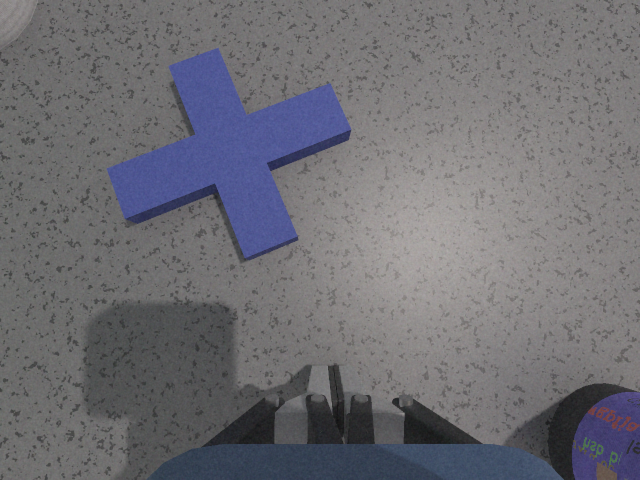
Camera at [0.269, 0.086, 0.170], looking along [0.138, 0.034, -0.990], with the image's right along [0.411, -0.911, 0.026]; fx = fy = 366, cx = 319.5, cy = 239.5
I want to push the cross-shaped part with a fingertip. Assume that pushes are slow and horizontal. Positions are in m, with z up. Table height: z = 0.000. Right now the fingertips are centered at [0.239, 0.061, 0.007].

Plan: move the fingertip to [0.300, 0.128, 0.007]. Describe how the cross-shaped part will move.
It slides along with almost no turn.

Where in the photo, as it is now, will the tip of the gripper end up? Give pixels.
[253, 190]

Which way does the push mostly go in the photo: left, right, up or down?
up

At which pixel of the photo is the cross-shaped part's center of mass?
[233, 153]

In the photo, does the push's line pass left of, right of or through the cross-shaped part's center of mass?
Through it

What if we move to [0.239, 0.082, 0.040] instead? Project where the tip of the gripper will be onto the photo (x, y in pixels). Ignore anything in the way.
[283, 378]
